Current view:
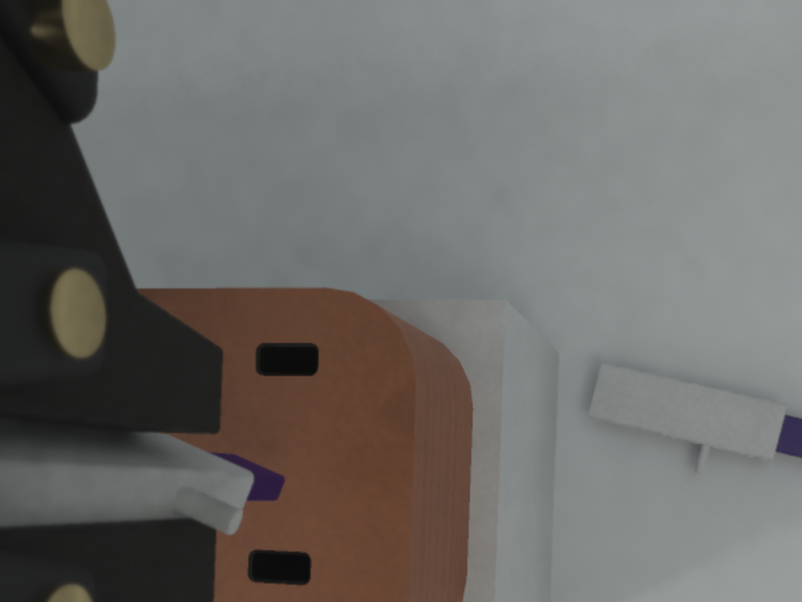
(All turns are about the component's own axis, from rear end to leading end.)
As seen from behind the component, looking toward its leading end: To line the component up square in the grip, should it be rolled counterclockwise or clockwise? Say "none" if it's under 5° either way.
Counterclockwise

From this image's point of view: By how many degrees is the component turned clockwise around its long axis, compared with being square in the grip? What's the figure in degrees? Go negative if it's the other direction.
20

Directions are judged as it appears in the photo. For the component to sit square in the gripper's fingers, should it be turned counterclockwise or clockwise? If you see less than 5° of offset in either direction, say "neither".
Counterclockwise

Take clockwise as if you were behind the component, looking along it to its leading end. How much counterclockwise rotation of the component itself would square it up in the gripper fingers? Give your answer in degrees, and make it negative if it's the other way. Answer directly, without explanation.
20
